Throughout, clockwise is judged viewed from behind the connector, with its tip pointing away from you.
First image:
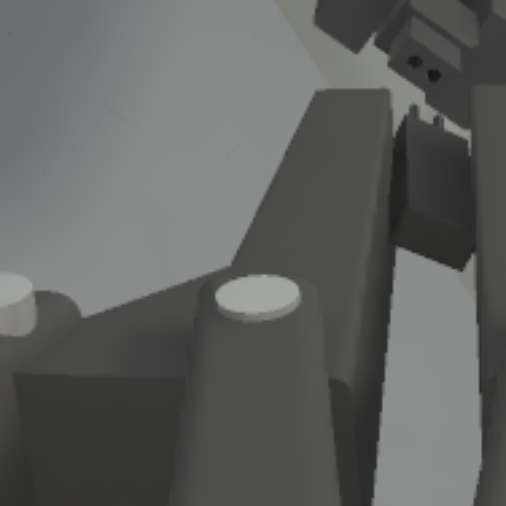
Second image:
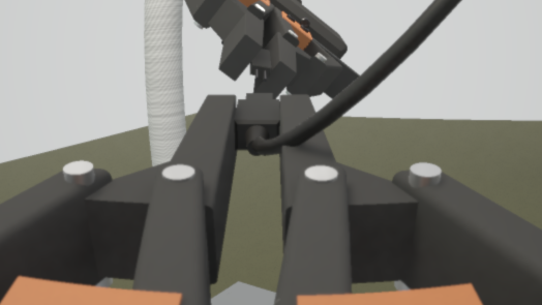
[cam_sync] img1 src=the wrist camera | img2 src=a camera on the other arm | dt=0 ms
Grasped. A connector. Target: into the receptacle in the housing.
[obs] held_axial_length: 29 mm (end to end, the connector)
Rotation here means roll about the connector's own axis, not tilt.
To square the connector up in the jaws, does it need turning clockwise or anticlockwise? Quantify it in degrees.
Anticlockwise, 27°
